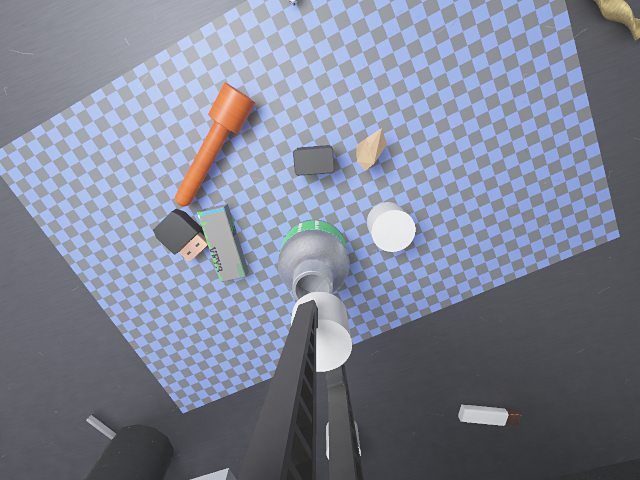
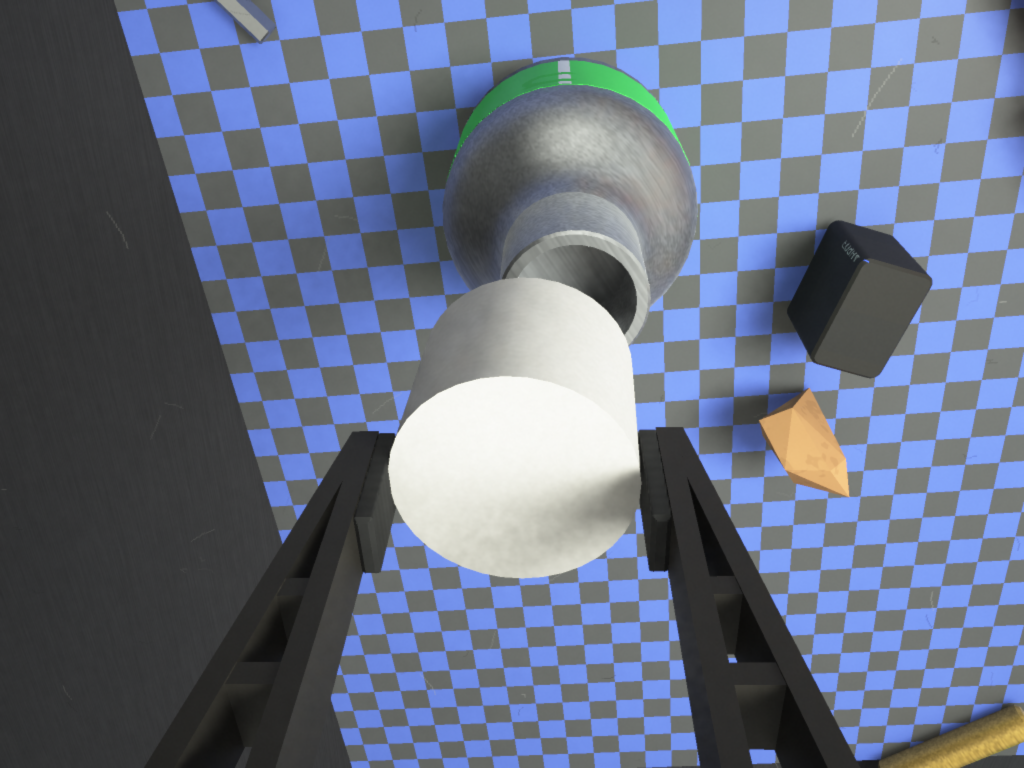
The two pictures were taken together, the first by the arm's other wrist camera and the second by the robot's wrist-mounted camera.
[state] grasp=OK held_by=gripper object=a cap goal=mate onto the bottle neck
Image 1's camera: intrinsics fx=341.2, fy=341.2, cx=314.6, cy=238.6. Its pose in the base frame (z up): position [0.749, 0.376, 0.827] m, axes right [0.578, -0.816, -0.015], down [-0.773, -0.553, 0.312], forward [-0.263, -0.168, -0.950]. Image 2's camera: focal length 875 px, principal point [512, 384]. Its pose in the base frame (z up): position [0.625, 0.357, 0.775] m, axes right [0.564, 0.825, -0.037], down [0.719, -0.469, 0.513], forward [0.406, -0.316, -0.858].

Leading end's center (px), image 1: [319, 315]
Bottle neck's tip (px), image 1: [312, 290]
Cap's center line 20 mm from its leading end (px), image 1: [320, 339]
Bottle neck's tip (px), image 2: [573, 303]
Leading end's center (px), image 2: [527, 372]
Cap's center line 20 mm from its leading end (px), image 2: [516, 459]
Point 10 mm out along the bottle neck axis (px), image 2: [575, 334]
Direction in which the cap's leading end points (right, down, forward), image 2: [0.08, -0.52, 0.85]
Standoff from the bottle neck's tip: 1.78 cm
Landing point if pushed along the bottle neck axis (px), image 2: [529, 313]
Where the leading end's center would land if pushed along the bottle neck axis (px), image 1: [319, 299]

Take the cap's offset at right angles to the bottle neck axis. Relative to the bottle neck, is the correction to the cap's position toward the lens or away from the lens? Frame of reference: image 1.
Toward the lens

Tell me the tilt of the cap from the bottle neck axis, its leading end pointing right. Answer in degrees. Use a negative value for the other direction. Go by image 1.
-1

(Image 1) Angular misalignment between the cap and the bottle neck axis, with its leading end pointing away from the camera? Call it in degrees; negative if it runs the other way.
-2

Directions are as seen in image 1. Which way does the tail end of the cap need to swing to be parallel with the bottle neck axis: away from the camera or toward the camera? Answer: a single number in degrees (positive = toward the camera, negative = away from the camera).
2
